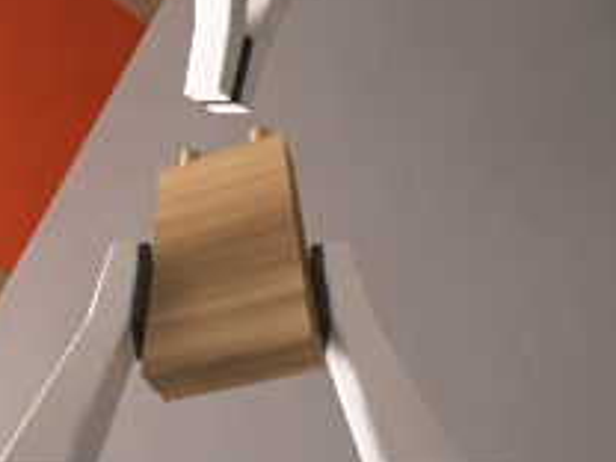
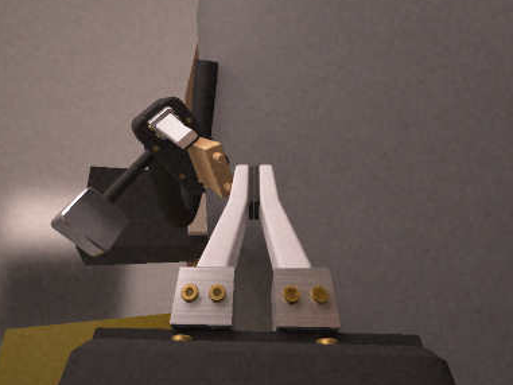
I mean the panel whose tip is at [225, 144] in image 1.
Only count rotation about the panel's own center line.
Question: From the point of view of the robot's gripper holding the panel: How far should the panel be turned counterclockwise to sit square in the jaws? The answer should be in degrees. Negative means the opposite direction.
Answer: -20

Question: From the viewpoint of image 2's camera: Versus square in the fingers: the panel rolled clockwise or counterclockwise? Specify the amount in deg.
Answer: 20° clockwise

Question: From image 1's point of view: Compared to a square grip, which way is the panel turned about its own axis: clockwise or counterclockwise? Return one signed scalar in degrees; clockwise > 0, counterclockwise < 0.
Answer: -20

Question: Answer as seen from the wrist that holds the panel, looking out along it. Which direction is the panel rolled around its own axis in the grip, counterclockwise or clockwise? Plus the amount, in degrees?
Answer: 20° counterclockwise
